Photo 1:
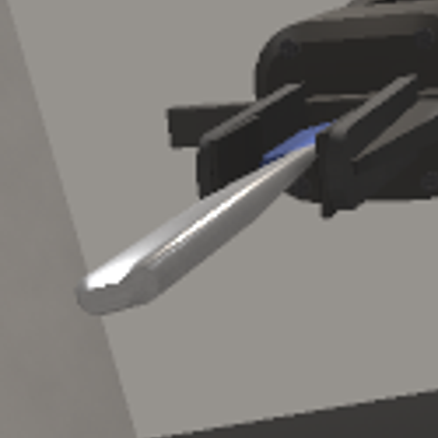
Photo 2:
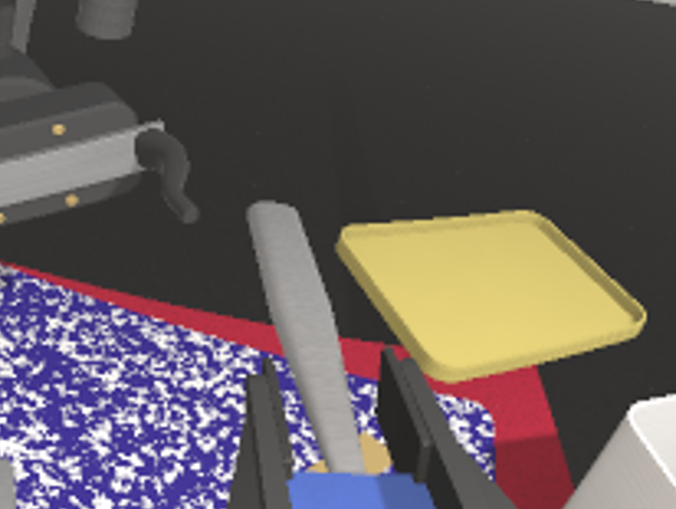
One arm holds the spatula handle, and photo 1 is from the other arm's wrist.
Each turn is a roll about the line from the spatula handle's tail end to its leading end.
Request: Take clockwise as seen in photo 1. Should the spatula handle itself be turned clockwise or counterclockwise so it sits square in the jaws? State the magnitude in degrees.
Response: 13 deg clockwise

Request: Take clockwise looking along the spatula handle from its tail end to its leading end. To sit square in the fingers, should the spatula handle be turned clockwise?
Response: No

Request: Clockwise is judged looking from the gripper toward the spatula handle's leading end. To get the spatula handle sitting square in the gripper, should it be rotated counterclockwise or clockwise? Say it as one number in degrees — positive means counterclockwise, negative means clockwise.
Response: 13

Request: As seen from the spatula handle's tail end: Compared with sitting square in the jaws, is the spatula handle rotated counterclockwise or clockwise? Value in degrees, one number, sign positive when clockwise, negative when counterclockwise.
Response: 13

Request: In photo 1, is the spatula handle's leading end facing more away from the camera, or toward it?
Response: Toward
